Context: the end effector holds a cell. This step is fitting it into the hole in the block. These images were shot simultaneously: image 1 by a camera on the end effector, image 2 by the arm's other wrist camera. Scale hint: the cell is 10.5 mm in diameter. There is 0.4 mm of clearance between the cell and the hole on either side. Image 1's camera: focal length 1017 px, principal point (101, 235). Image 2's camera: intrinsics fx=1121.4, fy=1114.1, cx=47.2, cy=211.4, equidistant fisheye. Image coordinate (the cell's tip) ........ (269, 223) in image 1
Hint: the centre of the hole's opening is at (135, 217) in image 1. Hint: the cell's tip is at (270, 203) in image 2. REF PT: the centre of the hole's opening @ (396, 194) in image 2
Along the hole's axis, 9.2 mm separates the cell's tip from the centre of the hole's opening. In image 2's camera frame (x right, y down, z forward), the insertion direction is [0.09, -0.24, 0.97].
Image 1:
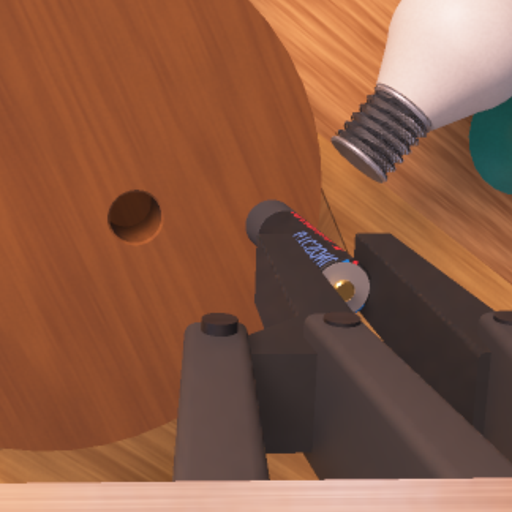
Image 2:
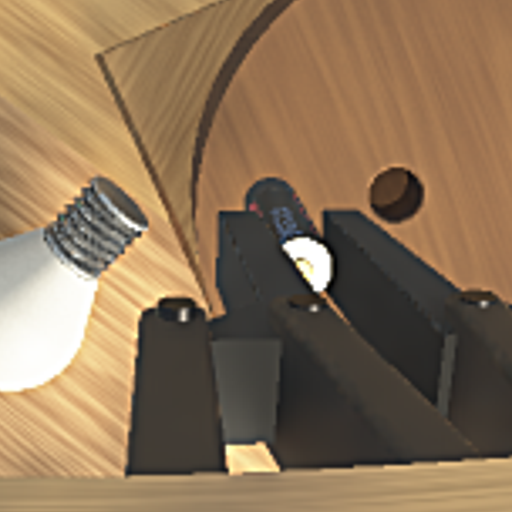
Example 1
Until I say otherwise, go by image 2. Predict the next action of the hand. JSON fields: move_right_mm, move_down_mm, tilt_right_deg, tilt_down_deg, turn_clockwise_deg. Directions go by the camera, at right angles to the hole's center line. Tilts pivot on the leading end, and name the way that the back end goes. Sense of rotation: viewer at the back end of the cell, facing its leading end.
{"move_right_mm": 26.7, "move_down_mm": -0.2, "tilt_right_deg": 0, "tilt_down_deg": 0, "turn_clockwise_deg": 0}
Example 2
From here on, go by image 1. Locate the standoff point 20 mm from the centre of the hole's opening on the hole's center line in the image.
(150, 242)
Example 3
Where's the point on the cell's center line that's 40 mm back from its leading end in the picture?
(334, 282)
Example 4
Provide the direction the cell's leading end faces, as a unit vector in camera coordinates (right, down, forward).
[-0.11, -0.26, 0.96]
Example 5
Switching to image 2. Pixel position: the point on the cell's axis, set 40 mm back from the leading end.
(297, 261)
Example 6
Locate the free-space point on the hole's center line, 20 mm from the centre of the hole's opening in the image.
(418, 218)
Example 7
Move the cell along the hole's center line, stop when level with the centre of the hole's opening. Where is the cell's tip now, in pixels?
(265, 193)
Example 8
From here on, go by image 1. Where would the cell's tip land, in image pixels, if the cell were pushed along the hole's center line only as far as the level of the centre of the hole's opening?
(258, 213)
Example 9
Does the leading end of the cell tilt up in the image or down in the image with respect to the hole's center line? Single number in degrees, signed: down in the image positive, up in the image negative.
0.0
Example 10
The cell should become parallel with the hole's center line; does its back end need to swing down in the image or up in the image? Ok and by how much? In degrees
0.0 degrees
